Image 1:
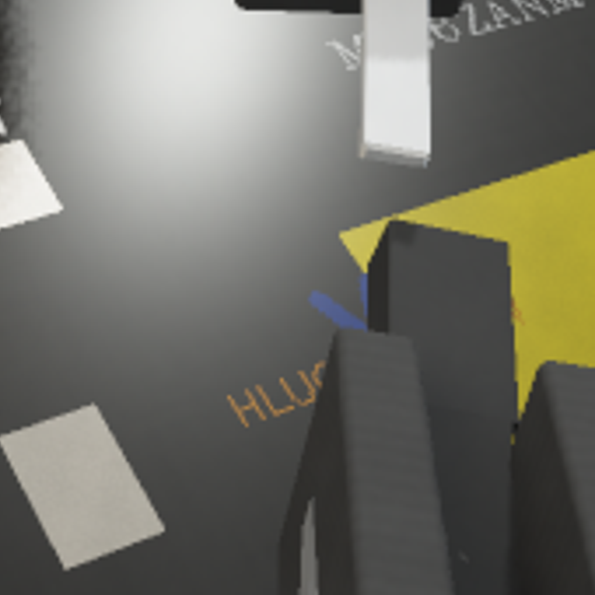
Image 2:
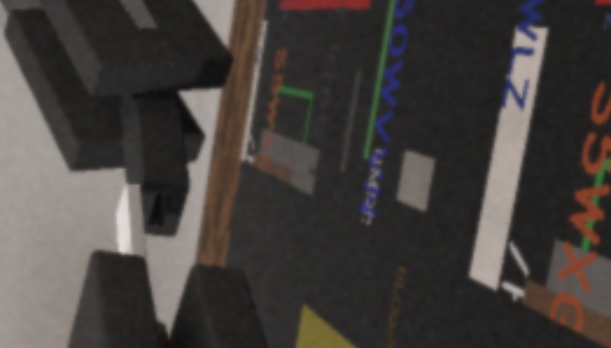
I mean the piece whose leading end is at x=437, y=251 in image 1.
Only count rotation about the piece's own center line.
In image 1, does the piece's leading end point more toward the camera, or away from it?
Away
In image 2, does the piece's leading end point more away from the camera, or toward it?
Toward
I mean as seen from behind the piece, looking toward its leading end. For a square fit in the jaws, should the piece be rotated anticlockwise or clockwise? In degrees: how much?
Anticlockwise, 3.2°
